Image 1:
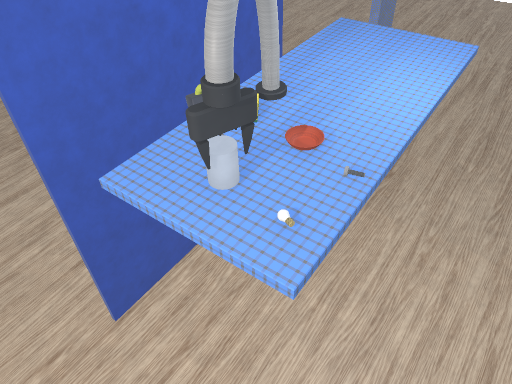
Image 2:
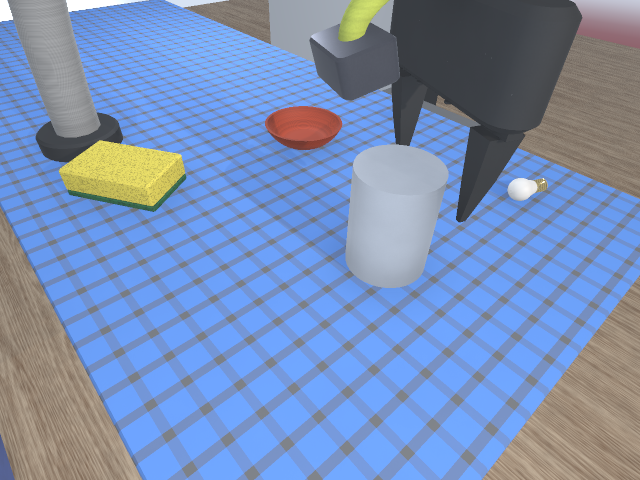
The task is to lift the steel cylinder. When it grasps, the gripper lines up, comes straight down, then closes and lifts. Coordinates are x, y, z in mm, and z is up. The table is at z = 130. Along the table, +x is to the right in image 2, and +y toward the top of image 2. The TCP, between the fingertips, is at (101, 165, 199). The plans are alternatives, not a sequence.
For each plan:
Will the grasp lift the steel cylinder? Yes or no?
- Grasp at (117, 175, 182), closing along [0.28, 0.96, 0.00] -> No
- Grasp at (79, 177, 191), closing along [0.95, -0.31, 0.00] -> No
